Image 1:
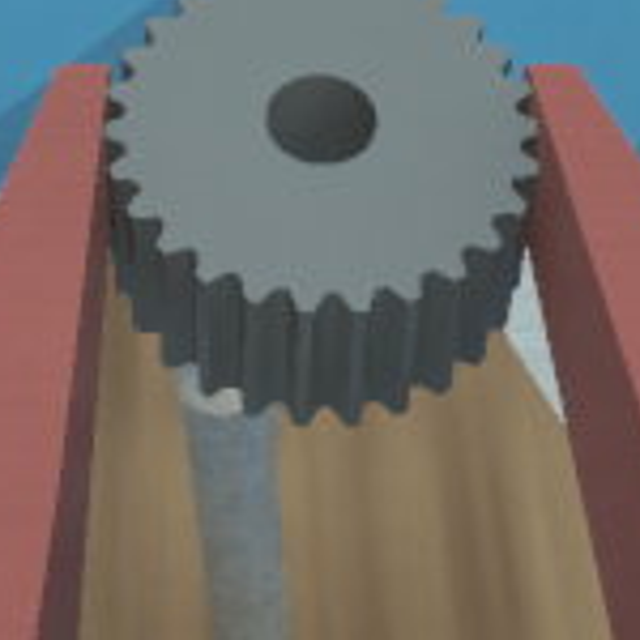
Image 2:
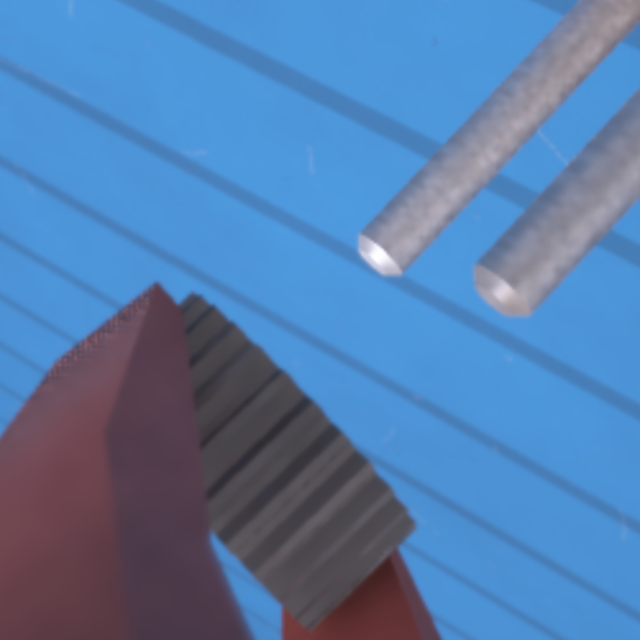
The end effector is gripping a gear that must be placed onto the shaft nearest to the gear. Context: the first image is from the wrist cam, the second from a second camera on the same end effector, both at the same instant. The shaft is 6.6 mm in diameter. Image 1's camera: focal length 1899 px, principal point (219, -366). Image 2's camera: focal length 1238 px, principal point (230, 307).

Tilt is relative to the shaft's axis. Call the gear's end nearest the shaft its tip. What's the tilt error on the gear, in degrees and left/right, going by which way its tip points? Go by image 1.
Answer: 3.8° left
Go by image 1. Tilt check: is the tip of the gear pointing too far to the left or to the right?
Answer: left
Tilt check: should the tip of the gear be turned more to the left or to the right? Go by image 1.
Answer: right
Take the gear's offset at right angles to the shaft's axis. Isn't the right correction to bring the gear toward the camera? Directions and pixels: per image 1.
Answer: No
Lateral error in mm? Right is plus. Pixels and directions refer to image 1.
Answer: 7.2 mm
